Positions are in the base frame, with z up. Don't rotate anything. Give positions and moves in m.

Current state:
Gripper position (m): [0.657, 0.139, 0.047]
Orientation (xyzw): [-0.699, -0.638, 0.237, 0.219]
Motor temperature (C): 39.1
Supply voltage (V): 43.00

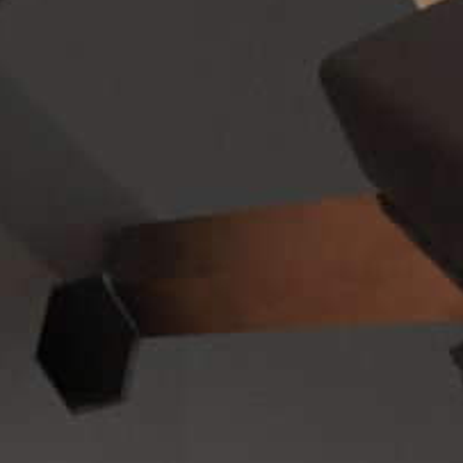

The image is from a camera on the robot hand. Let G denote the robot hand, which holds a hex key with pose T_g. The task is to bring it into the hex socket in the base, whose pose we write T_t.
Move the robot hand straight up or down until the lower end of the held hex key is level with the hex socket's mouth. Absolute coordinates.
[0.657, 0.139, 0.047]

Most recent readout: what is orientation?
[-0.699, -0.638, 0.237, 0.219]

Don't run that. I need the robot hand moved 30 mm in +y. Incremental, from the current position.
[0.000, 0.030, 0.000]
